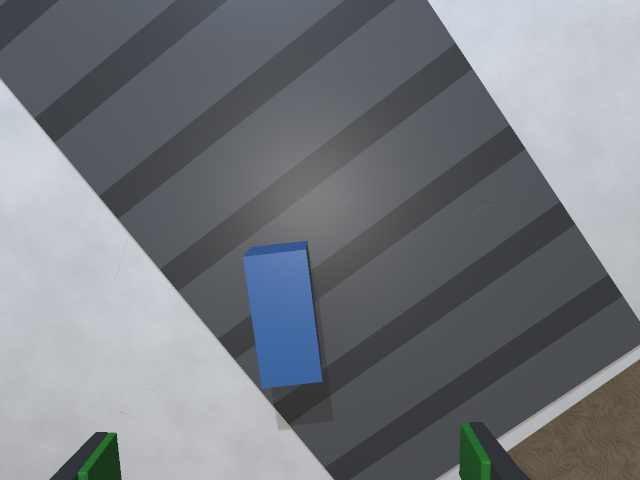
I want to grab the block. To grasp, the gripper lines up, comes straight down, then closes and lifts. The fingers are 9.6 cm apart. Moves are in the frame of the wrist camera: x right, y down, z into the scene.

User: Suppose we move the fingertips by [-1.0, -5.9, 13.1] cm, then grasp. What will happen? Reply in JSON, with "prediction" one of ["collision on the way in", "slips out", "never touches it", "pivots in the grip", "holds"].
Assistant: {"prediction": "holds"}

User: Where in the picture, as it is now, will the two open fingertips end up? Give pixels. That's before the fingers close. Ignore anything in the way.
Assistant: [202, 244] and [370, 240]

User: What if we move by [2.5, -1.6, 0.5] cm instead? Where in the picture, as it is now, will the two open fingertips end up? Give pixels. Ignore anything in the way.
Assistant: [211, 394] and [538, 385]

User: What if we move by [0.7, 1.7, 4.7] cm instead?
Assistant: [190, 442] and [439, 435]

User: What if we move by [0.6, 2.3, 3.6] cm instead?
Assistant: [180, 472] and [445, 464]
